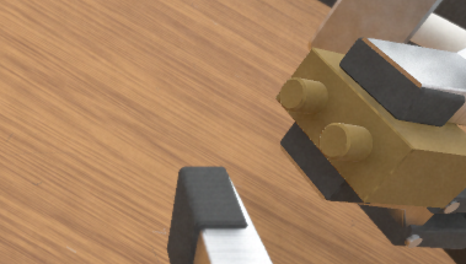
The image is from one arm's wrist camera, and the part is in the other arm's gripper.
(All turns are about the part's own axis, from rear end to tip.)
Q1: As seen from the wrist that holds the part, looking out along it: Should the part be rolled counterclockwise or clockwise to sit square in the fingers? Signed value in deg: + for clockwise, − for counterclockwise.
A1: 1
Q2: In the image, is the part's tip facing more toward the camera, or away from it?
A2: Toward
